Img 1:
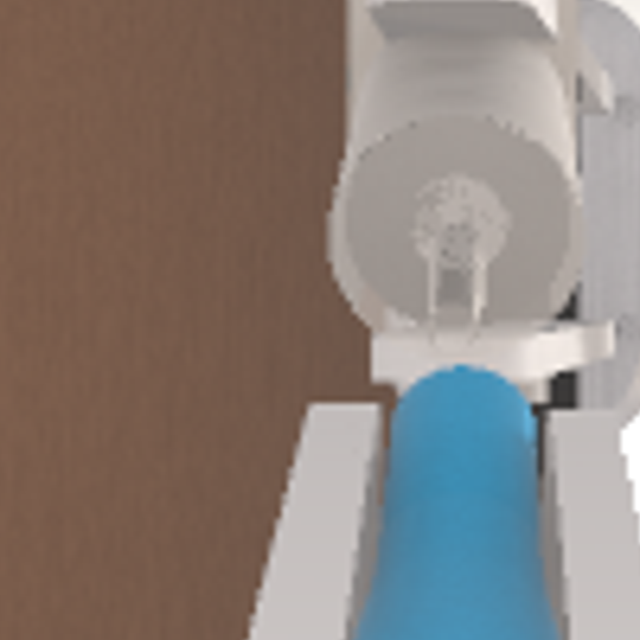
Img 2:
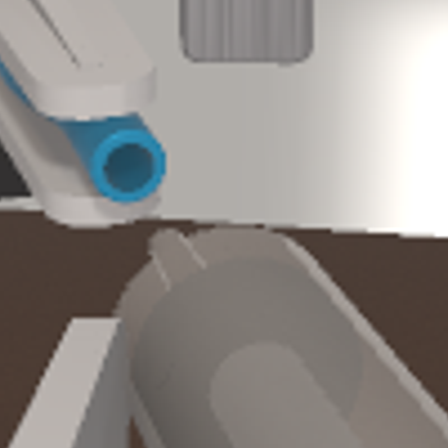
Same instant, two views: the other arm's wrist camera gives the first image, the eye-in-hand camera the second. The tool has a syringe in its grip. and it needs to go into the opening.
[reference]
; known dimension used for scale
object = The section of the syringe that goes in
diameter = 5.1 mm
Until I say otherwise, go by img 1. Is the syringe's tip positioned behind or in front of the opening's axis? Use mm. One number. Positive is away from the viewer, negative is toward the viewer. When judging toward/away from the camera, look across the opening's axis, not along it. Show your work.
Img 1: leading end at (453, 327), opening at (462, 430)
Img 2: leading end at (167, 245), opening at (129, 168)
Let g be the gap along the axis, d the offset away from img 1's camera, and s the offset to the right in img 1
s ≈ -0.9 mm
In img 1 it looks 8.0 mm out along the axis: 0.4 g - 0.92 d - 0.01 s = 8.0
In img 2 it looks -1.3 mm across the axis (right is positive): -0.89 d + 0.46 s = -1.3
Solving: g = 22.3 mm, d = 1.0 mm
Answer: +1.0
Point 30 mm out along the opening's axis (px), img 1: (466, 283)
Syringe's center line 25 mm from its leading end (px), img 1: (457, 229)
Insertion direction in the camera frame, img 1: [-0.05, 0.32, -0.95]
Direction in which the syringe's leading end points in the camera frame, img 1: [-0.05, 0.32, -0.95]
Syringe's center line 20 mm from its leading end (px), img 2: (217, 325)
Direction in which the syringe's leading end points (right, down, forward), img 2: [-0.31, -0.38, 0.87]
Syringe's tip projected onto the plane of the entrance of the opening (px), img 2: (122, 176)
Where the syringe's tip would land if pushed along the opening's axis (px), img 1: (449, 443)
